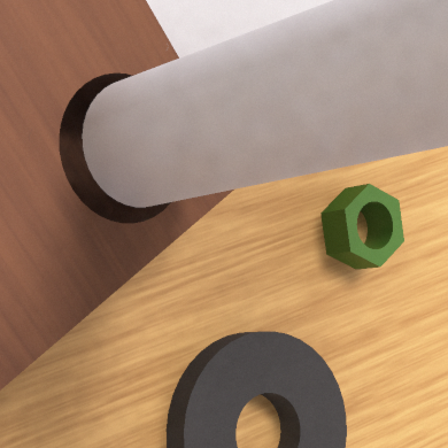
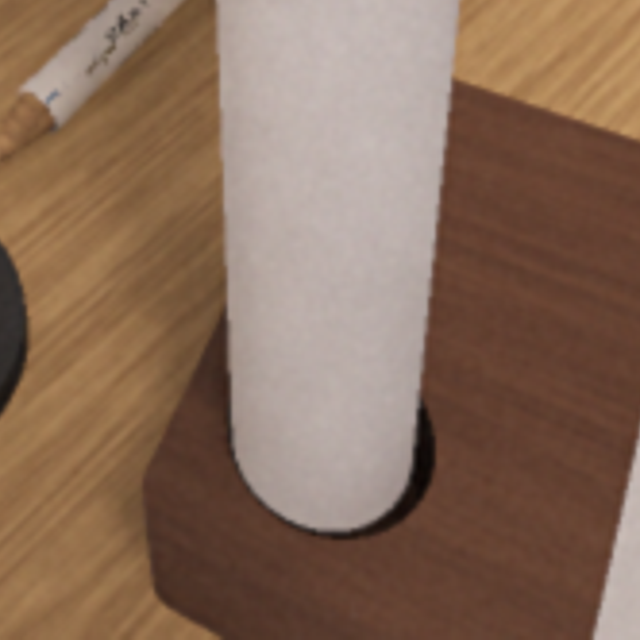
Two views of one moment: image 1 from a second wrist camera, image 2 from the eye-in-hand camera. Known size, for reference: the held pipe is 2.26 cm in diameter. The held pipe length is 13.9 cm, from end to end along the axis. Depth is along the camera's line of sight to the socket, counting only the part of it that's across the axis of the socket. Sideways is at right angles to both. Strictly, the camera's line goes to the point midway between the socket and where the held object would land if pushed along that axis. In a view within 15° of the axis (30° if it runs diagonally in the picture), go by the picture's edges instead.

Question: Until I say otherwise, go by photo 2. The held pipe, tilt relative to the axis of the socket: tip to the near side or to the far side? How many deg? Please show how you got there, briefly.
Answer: If it were straight, the held pipe would be seen about 28° from end-on
It's seen about 28° from end-on
Its tail end leans 28 - 28 = 0°
=> 0°
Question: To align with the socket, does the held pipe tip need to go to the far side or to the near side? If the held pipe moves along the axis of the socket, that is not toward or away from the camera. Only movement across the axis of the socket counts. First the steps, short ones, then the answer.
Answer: Photo 2: tip at x=320, y=439, socket at x=329, y=432
Photo 1: tip at x=137, y=143, socket at x=124, y=148
Let g be the gap along the axis, d the offset away from photo 2's camera, and s the offset to the right in photo 2
s ≈ -1.1 mm
In photo 2 it looks -0.9 mm out along the axis: 0.47 g + 0.88 d = -0.9
In photo 1 it looks 2.5 mm out along the axis: 0.53 g - 0.68 d - 0.51 s = 2.5
Solving: g = 1.4 mm, d = -1.8 mm
=> Far side
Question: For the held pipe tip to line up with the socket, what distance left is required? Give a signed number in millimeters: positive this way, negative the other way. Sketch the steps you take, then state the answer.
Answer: Tip at x=320, y=439, socket at x=329, y=432
Gap along the axis ≈ 1.3 mm
Pushed straight in, it lands at x=320, y=444
Its miss has a component of 8.5 px left
Scale that way ≈ 8.0 px/mm
Offset = 8.5 / 8.0 = 1.1 mm
=> -1.1
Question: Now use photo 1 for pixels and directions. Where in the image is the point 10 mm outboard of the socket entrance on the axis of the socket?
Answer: x=154, y=140
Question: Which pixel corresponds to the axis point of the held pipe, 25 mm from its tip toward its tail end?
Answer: x=217, y=120
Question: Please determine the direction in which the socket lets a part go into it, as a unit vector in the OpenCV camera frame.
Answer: [-0.52, -0.05, 0.85]
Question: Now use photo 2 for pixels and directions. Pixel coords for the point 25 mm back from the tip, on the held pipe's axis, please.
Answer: x=324, y=329
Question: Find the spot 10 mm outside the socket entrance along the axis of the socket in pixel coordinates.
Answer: x=331, y=391
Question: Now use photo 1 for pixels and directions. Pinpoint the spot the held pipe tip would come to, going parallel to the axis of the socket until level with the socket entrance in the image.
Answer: x=133, y=144
